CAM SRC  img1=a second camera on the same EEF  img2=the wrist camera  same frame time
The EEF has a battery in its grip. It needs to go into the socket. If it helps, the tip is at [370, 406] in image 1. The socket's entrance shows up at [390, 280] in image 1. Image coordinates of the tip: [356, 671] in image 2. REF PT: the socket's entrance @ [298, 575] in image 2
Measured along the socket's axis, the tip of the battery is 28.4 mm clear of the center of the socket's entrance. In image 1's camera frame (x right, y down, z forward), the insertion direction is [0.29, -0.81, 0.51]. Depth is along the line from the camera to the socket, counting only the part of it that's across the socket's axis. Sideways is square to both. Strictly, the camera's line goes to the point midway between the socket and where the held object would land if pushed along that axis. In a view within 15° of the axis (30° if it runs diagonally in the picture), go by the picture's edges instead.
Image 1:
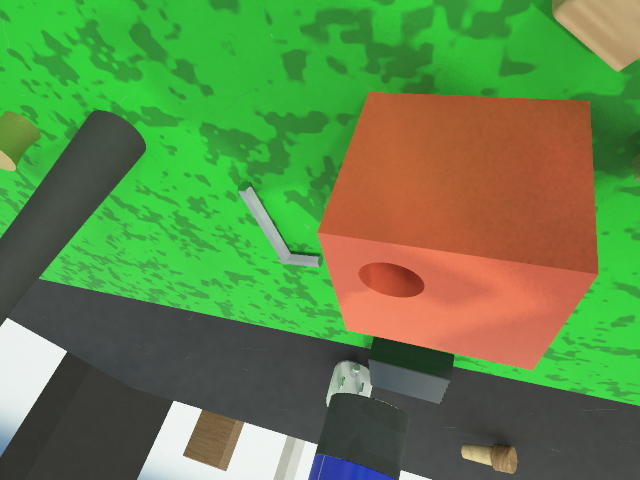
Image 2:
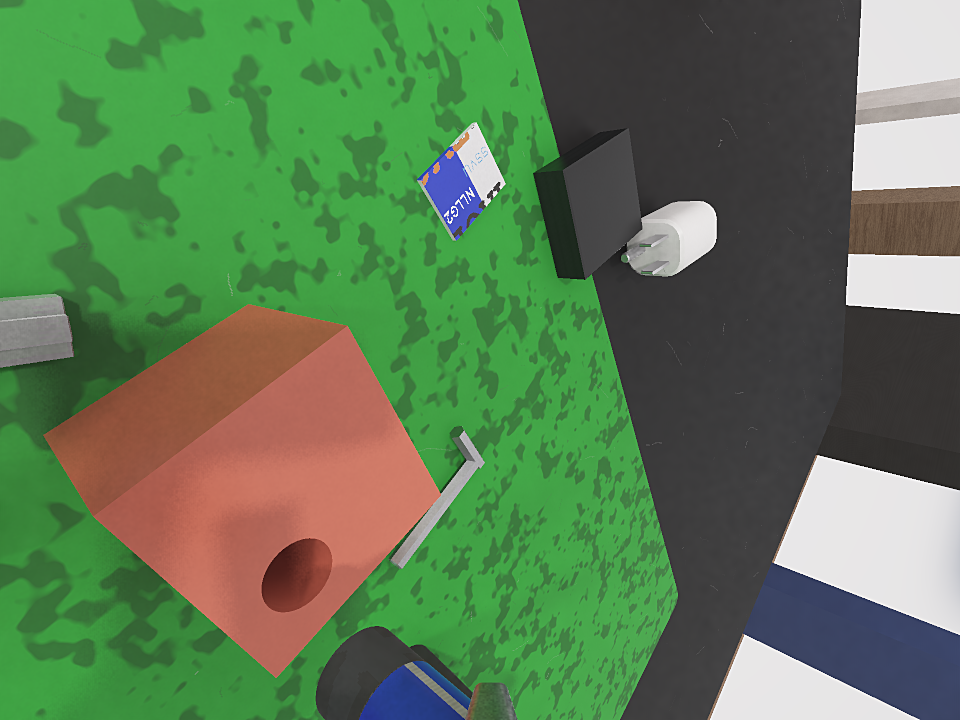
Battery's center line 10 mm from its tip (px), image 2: [396, 710]
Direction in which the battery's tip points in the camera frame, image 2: [-0.72, -0.16, 0.67]
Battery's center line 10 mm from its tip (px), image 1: [356, 466]
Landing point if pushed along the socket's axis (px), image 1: [400, 272]

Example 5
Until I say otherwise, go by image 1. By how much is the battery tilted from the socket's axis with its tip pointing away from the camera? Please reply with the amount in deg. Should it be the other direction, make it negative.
0

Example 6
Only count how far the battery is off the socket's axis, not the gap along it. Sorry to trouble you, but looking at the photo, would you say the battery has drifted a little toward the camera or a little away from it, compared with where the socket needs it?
toward

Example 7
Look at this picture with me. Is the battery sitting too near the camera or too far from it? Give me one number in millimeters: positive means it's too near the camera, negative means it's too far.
+5 mm
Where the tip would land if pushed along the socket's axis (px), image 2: [273, 587]
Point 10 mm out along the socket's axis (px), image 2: [325, 598]

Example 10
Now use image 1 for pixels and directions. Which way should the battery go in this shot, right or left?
It should go left.
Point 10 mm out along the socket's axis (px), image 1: [381, 321]

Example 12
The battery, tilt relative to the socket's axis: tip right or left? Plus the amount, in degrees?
0°

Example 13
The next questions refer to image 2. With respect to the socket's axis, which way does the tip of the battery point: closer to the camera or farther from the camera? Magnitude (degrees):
0°
